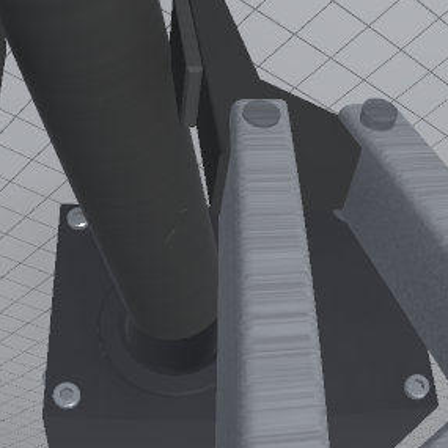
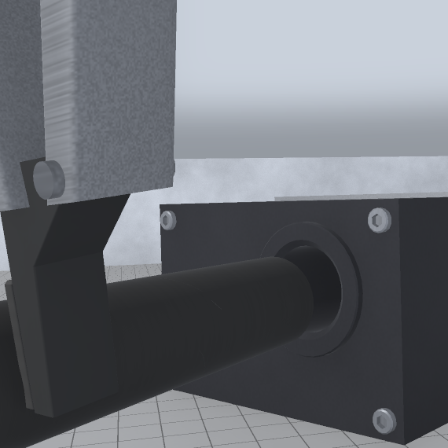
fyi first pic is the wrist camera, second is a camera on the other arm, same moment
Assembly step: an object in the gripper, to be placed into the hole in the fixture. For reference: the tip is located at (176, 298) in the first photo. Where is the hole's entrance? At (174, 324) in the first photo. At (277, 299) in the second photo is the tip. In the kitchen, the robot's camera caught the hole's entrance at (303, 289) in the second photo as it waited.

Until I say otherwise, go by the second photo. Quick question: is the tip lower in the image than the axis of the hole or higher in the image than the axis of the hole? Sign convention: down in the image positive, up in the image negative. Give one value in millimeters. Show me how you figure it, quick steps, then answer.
Tip at (277, 299), hole at (303, 289)
Gap along the axis ≈ 11.0 mm
Pushed straight in, it lands at (304, 294)
Its miss has a component of 5.3 px down in the image
Scale that way ≈ 3.57 px/mm
Offset = 5.3 / 3.57 = 1.5 mm
So: 1.5
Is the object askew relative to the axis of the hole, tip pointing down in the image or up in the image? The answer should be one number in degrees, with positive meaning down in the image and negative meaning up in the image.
-3
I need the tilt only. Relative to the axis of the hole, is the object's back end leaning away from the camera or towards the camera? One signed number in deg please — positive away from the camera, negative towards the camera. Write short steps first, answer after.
Tip at (277, 299)
50 mm back along its center line: (158, 332)
If it were straight, that would be at (119, 328)
The difference has a component of 32.1 px towards the camera
At about 2.81 px/mm, that's 32.1 / 2.81 = 11.4 mm
Its back end leans asin(11.4 / 50) = 13° that way, so its tip points away from the camera
So: -13
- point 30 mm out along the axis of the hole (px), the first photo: (185, 263)
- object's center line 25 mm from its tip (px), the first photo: (158, 244)
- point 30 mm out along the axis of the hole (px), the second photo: (224, 303)
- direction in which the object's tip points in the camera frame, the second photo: [0.45, -0.03, 0.89]
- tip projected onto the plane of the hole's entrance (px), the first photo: (173, 319)
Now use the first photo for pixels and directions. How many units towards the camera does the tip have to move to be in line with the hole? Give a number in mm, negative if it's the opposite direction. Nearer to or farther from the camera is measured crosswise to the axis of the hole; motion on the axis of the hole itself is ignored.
1.4
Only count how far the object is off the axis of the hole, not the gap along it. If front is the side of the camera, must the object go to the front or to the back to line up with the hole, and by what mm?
To the front, 1.4 mm.
